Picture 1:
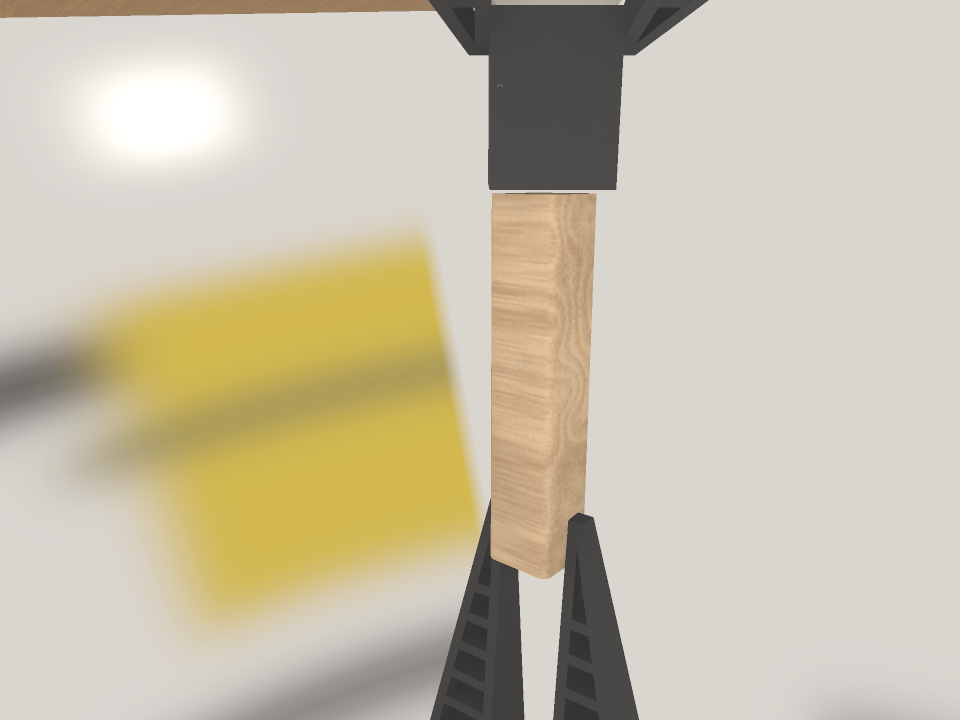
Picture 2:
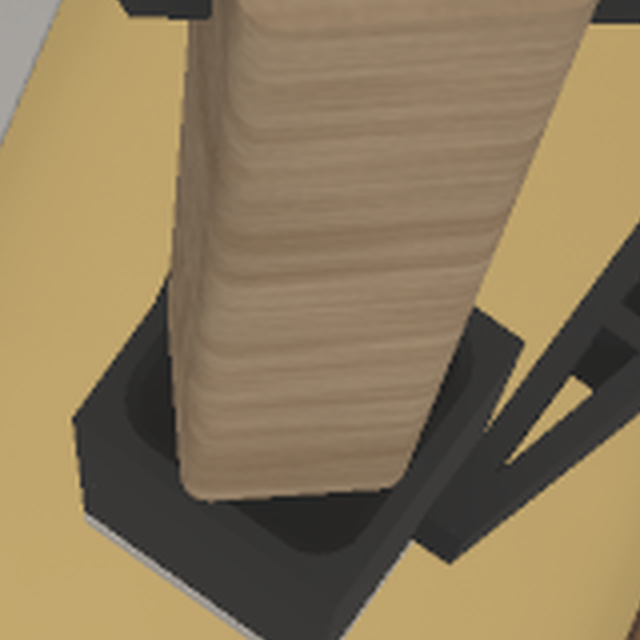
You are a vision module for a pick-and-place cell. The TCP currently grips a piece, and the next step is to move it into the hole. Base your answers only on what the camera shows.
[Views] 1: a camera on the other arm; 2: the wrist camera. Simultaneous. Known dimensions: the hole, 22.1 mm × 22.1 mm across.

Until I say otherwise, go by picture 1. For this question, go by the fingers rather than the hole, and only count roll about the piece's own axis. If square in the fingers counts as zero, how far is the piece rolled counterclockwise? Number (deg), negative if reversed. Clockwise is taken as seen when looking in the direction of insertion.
5
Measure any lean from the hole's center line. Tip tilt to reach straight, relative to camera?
2° toward the camera.
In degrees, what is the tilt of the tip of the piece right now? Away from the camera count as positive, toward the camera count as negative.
+2°
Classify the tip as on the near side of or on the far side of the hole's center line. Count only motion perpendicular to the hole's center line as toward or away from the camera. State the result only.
Far side
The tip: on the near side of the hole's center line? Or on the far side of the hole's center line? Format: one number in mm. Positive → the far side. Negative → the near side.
1.1
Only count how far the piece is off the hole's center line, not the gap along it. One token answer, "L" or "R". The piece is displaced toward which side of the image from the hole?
L
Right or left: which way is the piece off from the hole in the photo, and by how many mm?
Left, 0.6 mm
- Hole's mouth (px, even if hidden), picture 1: [547, 186]
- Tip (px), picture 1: [544, 193]
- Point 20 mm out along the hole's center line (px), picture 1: [545, 270]
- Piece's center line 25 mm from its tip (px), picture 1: [542, 296]
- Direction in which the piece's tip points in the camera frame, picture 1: [0.00, -0.97, -0.24]
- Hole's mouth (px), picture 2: [299, 380]
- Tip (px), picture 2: [287, 382]
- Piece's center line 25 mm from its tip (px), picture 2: [309, 285]
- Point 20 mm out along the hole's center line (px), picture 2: [311, 312]
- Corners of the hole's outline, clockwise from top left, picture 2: [269, 199], [479, 350], [328, 560], [119, 409]
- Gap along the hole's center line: 1.6 mm
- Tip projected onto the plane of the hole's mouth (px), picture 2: [286, 387]
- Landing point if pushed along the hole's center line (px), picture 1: [544, 186]
